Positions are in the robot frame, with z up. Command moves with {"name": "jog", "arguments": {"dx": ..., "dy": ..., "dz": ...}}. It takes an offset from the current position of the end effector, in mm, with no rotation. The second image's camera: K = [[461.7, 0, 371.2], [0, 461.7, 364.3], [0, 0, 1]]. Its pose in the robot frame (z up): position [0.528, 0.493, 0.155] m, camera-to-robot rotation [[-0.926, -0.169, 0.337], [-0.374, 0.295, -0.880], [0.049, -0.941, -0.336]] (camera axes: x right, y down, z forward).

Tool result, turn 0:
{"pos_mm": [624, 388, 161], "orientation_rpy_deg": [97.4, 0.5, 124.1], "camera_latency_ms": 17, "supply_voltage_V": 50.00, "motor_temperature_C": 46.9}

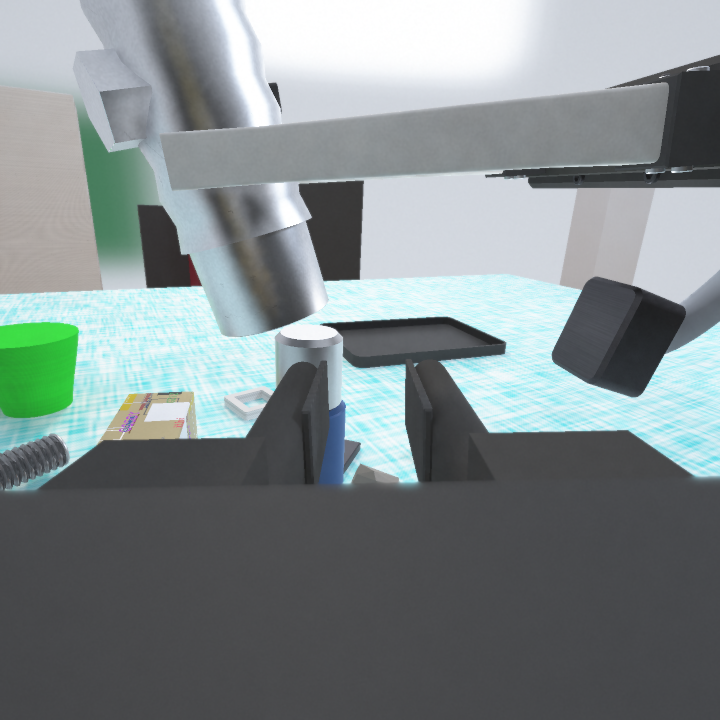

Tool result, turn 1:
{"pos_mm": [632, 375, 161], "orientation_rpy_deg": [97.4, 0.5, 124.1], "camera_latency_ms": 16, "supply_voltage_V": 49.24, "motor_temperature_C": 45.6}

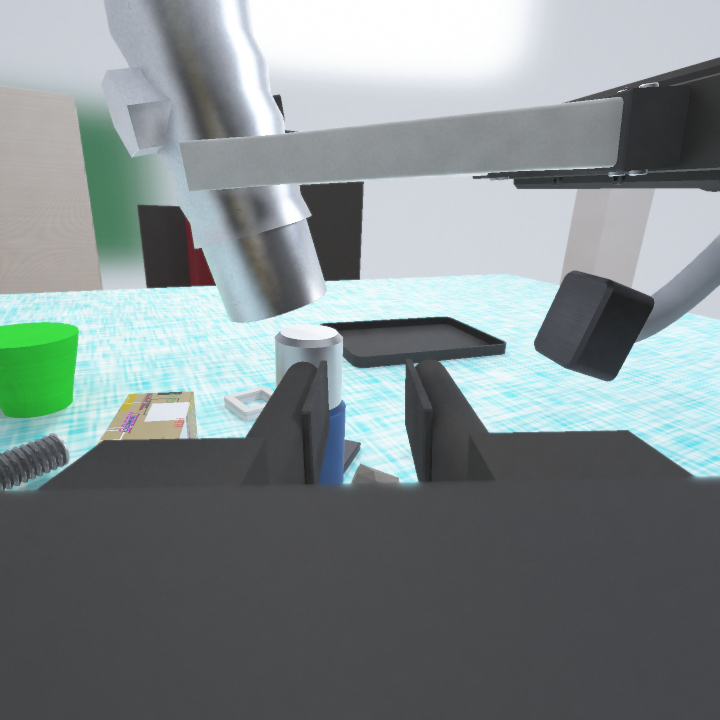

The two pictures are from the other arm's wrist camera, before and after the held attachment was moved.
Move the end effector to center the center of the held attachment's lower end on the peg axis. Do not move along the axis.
{"name": "jog", "arguments": {"dx": -8, "dy": -6, "dz": 0}}
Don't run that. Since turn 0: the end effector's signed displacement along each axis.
[8, -13, 0]
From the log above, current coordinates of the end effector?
[632, 375, 161]
